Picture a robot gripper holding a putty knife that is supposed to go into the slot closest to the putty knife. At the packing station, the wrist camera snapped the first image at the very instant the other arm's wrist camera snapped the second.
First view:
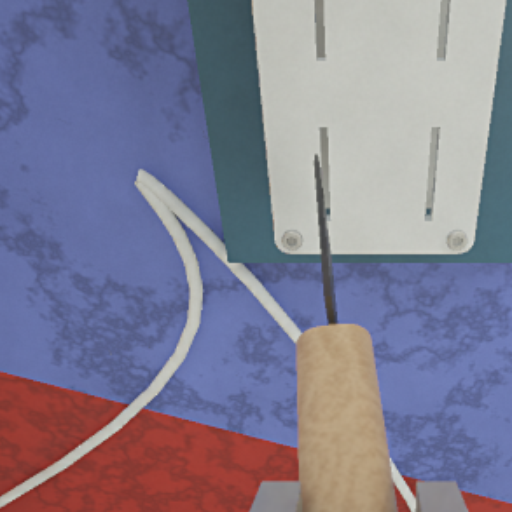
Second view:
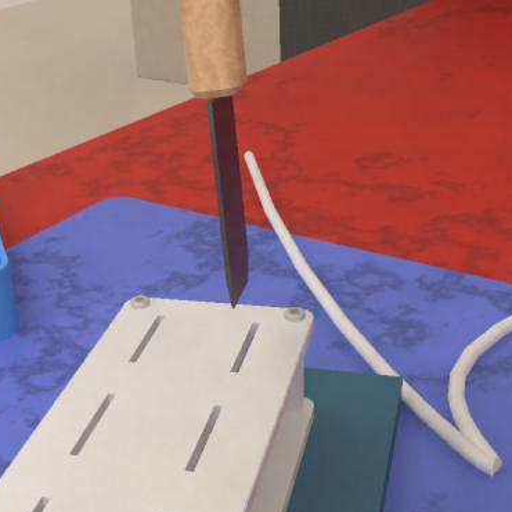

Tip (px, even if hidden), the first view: (321, 195)
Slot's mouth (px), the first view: (325, 176)
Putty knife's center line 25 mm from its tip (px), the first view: (326, 254)
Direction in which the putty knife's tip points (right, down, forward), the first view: [-0.09, -0.69, 0.72]
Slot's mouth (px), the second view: (245, 346)
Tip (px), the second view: (240, 293)
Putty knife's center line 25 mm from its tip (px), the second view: (231, 206)
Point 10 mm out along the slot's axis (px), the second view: (244, 316)
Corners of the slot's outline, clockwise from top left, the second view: (252, 323), (260, 323), (238, 372), (229, 372)
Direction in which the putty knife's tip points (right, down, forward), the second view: [0.14, 0.93, 0.35]
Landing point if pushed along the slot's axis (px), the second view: (243, 351)
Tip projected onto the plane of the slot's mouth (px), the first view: (325, 167)

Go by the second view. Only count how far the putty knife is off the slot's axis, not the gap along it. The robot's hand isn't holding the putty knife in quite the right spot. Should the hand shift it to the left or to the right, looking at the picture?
It should shift it to the right.

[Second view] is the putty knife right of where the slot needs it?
no

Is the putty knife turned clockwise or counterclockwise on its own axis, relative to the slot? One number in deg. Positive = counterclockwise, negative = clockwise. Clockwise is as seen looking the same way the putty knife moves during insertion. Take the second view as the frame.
4

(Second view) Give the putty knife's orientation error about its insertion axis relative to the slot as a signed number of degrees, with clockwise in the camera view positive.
-4°

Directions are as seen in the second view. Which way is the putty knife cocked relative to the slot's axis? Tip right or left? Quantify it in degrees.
3° right

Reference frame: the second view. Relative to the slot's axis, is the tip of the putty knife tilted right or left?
Right

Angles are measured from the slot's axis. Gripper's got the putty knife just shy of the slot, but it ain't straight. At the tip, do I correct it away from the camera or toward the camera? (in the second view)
Away

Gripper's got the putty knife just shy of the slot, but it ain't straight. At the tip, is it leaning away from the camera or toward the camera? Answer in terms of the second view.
Toward

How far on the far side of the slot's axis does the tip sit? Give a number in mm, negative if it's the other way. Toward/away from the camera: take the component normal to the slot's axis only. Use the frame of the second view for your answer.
-3

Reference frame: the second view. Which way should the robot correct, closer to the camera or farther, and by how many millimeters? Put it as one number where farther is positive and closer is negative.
+3 mm

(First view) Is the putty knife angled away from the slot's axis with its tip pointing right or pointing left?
Left

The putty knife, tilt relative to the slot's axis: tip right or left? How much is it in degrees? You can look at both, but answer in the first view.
6° left
